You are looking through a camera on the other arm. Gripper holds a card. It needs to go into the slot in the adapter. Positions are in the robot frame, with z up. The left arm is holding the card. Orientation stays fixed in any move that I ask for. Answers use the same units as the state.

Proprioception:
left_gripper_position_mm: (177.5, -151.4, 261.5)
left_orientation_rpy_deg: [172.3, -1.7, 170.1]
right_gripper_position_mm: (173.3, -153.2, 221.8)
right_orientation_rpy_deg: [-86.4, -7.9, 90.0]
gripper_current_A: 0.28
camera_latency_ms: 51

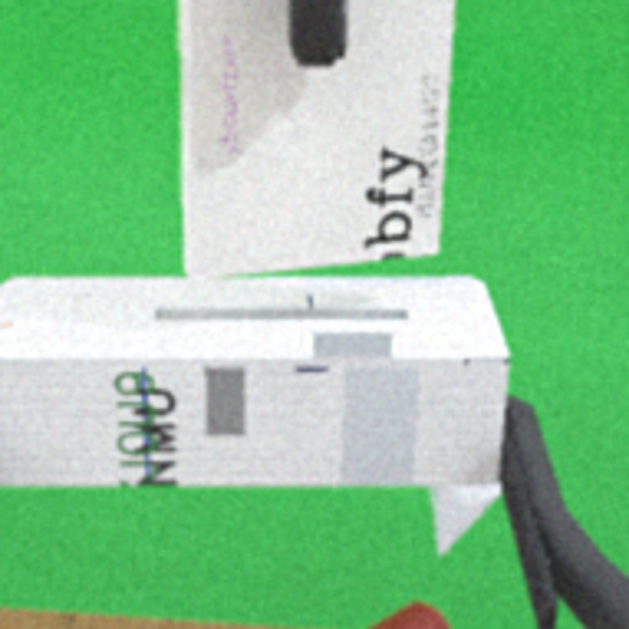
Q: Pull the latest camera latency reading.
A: 51 ms
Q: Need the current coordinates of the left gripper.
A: (177.5, -151.4, 261.5)
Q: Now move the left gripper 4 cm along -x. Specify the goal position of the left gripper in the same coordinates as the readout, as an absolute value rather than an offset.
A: (137.5, -151.4, 261.5)
